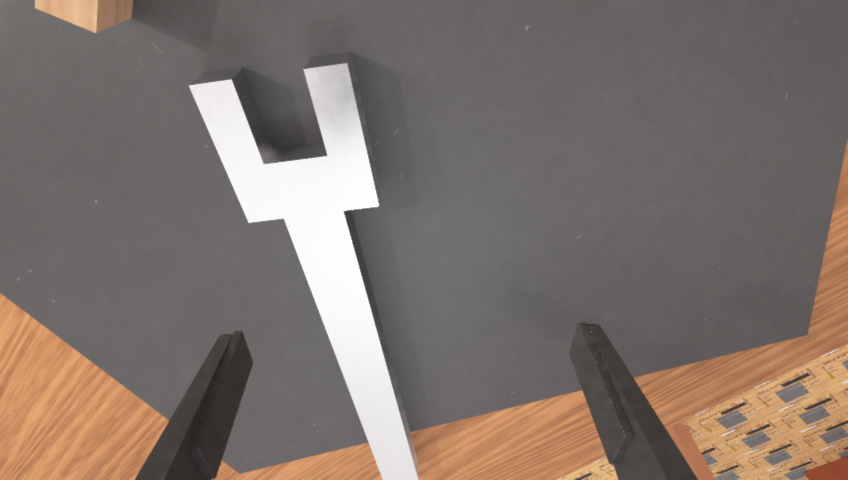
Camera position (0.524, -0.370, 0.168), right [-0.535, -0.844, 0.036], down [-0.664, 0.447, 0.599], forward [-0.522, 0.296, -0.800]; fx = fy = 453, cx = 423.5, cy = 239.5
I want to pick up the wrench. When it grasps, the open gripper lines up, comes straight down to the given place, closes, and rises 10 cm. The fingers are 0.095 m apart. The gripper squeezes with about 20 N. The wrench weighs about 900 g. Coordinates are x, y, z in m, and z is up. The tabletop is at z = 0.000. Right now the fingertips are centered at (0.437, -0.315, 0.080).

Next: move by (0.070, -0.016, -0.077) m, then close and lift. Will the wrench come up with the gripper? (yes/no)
no

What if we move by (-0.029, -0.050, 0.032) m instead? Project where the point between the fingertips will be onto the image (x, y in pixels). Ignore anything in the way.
(659, 433)

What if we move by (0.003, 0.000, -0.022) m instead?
(405, 283)
